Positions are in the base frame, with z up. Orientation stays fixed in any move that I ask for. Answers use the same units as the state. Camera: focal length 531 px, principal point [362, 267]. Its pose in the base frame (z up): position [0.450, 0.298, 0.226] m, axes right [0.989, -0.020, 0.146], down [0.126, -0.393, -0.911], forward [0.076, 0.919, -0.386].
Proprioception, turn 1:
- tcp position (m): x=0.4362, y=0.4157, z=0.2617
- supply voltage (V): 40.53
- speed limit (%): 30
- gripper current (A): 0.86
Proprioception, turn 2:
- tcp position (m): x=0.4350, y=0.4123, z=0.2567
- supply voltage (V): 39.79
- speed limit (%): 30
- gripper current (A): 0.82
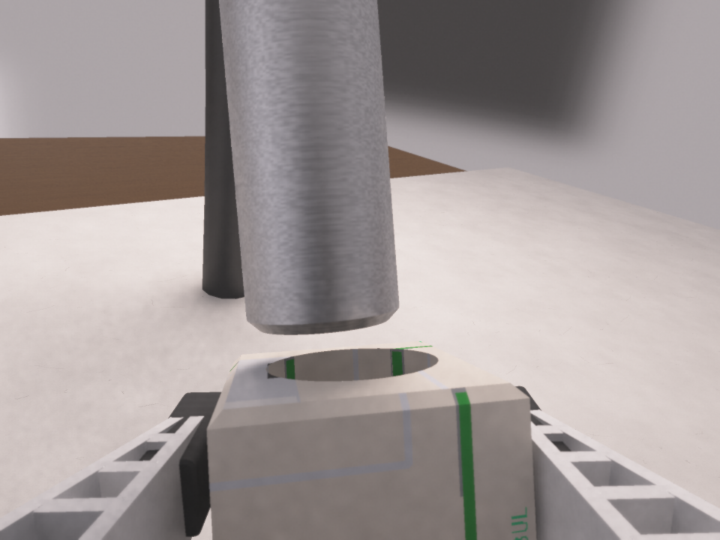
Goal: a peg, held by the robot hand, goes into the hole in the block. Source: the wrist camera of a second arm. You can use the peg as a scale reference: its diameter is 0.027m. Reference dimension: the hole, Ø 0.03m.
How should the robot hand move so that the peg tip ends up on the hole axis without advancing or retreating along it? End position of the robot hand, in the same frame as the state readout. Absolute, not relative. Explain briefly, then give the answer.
Now at x=0.4350, y=0.4123, z=0.2567
Move by x=0.0045, y=-0.0012, z=0.0014
x: 0.4350 + 0.0045 = 0.4395
y: 0.4123 - 0.0012 = 0.4111
z: 0.2567 + 0.0014 = 0.2581
Answer: x=0.4395, y=0.4111, z=0.2581

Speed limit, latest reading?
30%

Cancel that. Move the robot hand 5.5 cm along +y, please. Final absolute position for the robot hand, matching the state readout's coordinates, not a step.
x=0.4350, y=0.4673, z=0.2567
